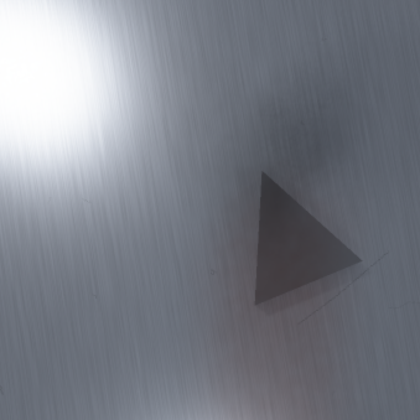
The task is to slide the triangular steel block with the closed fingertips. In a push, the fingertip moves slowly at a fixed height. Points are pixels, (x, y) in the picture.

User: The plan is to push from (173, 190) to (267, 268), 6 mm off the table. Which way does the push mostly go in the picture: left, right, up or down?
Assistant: right

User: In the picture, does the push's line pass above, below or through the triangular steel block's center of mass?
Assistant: Below it

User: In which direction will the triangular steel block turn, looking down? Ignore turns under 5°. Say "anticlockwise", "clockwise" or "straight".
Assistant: anticlockwise
